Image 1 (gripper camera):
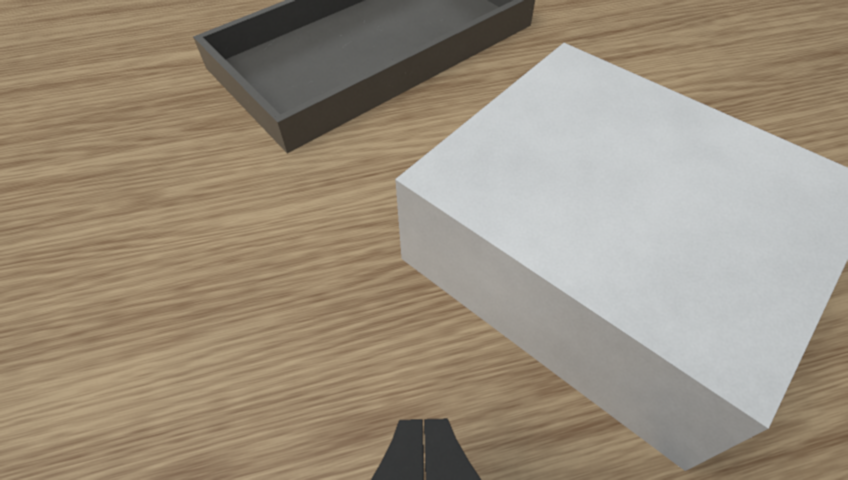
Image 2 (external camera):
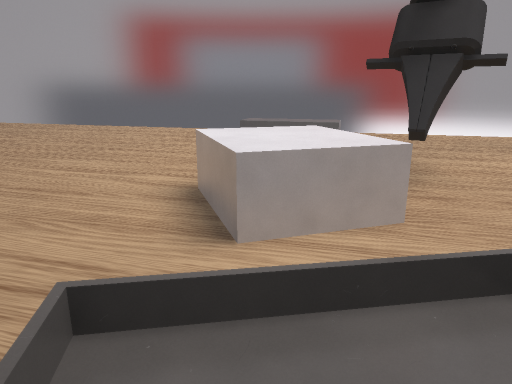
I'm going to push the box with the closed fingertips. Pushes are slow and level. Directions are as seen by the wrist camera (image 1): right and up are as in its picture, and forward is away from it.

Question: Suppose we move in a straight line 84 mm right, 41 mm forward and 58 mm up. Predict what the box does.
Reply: It slides, and turns counterclockwise by about 20° (seen from above).

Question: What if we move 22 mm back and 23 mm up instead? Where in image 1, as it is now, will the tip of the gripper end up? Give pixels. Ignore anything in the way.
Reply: (424, 382)
